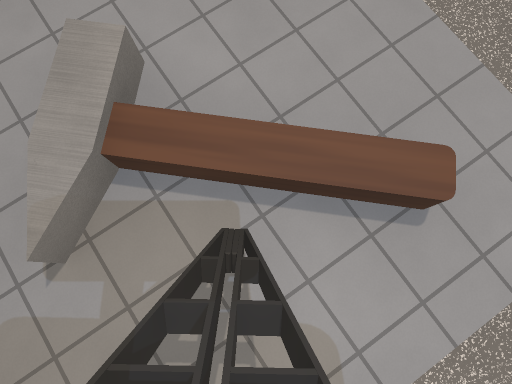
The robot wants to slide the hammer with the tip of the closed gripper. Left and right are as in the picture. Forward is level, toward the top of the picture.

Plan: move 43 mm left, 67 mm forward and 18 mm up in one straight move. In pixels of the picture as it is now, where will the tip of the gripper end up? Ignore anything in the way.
[134, 75]

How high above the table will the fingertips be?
27 mm

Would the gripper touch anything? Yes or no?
Yes
